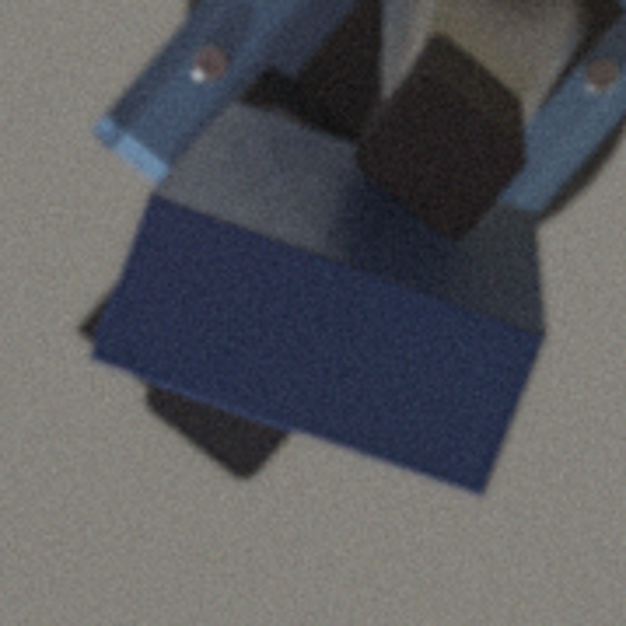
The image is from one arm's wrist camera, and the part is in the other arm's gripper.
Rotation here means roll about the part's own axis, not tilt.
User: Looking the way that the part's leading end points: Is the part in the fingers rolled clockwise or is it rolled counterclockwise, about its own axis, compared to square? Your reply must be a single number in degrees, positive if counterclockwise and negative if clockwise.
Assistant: -20
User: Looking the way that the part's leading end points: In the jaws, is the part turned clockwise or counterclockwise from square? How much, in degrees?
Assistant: 20° clockwise
